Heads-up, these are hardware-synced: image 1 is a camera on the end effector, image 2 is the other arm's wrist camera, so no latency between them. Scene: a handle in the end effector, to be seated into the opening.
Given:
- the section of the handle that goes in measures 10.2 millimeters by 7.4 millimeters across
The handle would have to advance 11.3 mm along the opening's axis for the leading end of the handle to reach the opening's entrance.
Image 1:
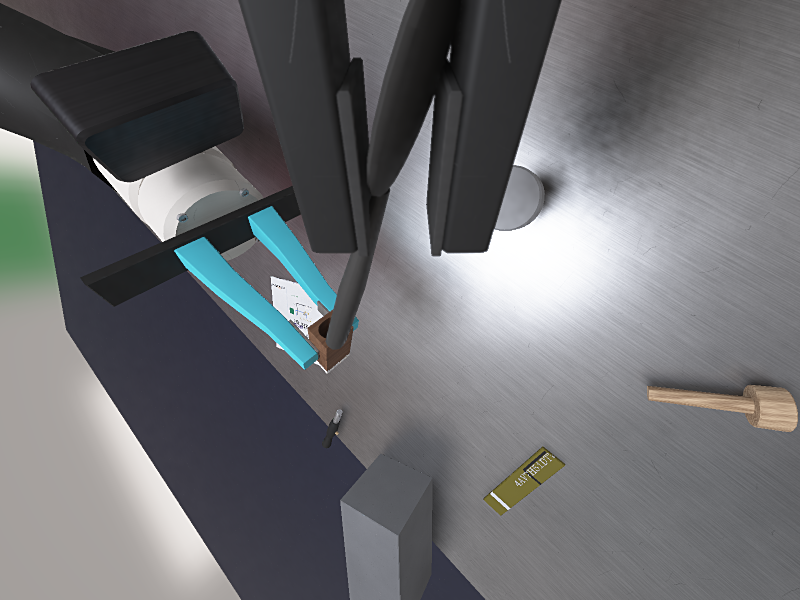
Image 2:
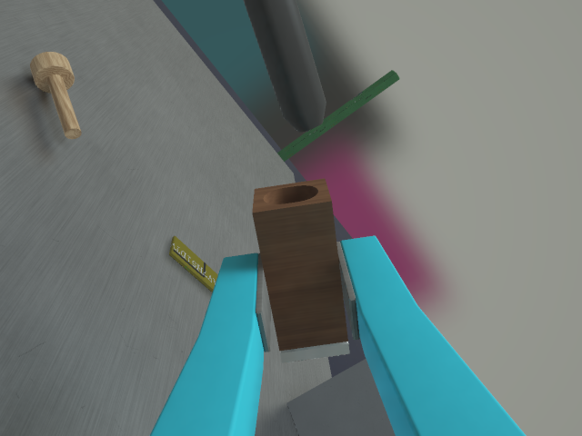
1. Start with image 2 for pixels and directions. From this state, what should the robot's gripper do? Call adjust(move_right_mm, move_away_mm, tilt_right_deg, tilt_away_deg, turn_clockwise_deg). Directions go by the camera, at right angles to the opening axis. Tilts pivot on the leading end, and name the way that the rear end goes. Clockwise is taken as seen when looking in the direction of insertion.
adjust(-6.3, -10.8, 10, 1, 20)

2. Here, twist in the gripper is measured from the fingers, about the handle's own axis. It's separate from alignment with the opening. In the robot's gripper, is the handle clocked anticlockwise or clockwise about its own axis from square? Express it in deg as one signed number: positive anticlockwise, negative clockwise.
-22

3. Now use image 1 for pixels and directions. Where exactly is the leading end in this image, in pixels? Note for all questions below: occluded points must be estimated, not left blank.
[335, 343]

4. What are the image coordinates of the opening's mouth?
[330, 327]

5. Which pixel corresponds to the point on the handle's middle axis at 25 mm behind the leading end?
[345, 309]

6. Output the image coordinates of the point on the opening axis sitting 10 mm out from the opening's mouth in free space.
[330, 317]

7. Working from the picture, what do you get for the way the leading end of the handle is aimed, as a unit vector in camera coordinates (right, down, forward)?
[-0.31, 0.59, 0.75]

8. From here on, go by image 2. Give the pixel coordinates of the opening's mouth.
[290, 194]

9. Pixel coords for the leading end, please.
[310, 126]

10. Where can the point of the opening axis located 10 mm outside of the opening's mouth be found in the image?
[283, 150]

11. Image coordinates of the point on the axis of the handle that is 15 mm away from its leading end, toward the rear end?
[289, 60]

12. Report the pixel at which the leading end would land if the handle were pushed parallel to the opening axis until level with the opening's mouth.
[316, 173]

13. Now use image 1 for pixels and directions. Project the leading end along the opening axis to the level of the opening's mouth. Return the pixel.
[335, 352]

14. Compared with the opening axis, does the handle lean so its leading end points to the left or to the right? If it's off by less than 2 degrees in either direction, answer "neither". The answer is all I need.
Left

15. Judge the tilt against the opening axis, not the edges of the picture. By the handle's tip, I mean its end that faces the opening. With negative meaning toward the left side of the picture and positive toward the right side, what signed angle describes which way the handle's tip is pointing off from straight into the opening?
-7°

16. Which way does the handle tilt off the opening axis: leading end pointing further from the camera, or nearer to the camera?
Nearer
